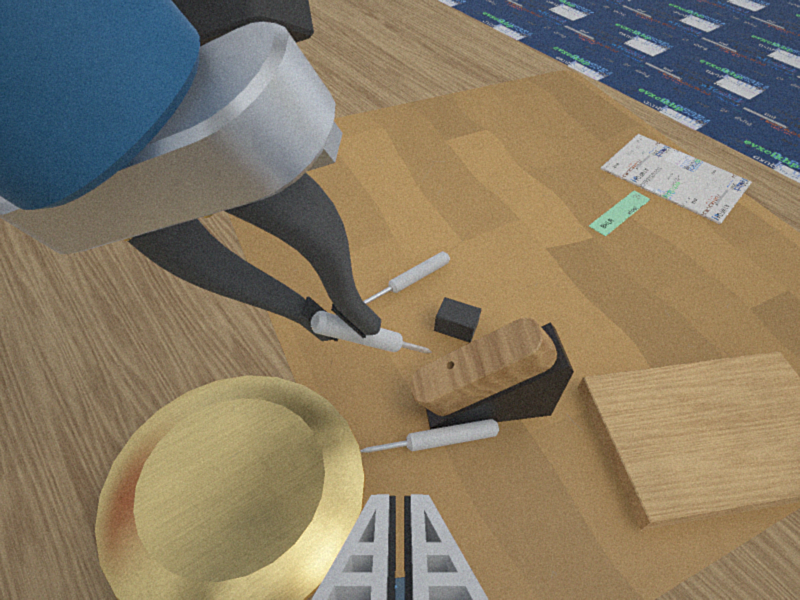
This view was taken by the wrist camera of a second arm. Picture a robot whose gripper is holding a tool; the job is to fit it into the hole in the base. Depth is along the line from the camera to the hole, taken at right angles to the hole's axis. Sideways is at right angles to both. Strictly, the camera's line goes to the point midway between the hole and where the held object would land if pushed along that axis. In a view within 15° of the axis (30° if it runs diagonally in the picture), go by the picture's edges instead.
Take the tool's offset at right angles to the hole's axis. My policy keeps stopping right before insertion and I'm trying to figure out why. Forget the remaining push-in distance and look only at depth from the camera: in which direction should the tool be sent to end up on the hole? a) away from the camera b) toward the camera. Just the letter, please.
b

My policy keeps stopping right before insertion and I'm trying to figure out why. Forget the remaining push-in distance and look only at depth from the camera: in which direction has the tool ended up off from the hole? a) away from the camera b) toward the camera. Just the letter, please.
a

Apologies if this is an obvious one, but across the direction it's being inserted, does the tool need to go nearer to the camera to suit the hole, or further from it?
nearer

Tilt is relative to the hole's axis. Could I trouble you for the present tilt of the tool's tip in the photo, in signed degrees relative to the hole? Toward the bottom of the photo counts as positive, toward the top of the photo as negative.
-15°
